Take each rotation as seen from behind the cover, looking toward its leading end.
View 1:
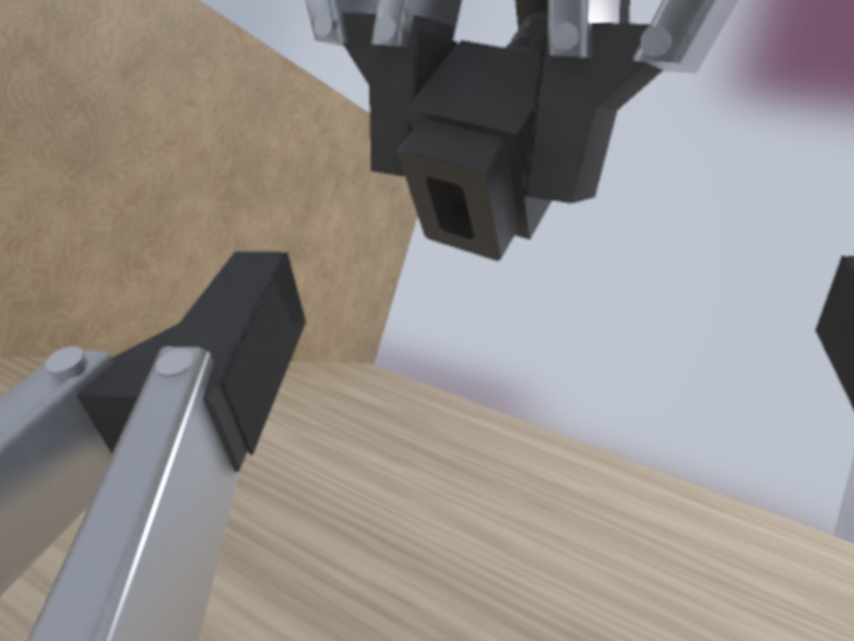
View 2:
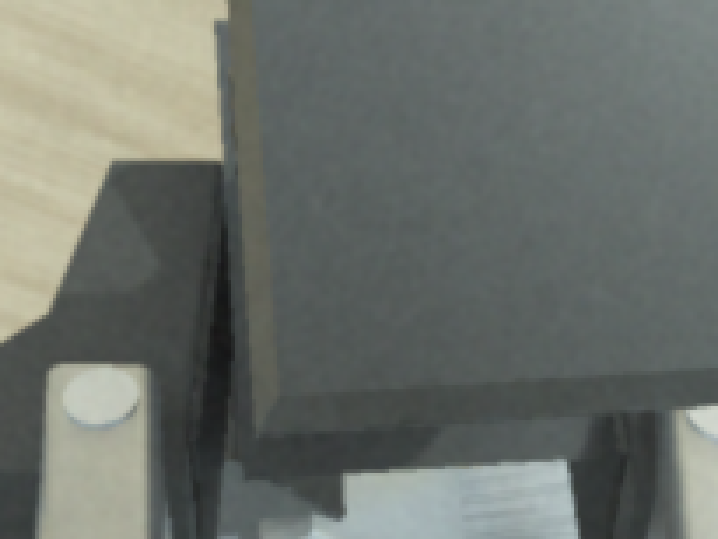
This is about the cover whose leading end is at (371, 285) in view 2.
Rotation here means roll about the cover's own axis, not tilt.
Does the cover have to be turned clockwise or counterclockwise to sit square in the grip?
Clockwise
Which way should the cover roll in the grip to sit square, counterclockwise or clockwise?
Clockwise
